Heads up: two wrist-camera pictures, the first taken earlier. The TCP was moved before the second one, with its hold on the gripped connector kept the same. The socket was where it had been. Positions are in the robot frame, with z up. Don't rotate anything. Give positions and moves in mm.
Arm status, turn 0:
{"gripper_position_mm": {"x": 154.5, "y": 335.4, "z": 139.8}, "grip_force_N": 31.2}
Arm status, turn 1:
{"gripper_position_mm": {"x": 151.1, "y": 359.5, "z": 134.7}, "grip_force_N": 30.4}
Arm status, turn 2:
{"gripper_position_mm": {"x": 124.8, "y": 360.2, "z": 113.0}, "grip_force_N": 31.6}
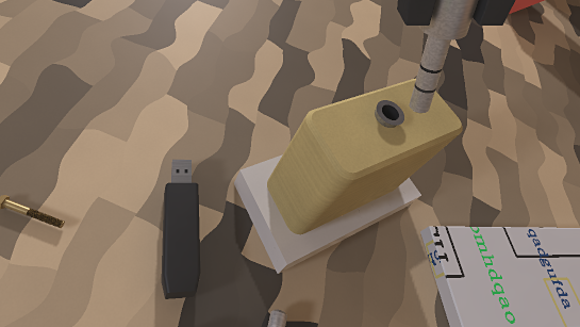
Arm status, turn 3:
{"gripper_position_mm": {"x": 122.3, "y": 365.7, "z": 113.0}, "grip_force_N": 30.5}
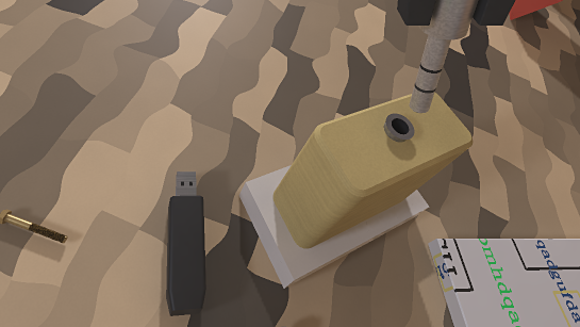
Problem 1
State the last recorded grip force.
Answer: 30.5 N
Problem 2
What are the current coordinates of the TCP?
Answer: {"x": 122.3, "y": 365.7, "z": 113.0}
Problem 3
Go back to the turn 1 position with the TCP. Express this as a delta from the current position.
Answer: {"x": 28.8, "y": -6.2, "z": 21.7}
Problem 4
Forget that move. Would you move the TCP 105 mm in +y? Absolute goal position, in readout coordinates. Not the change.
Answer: {"x": 122.3, "y": 470.7, "z": 113.0}
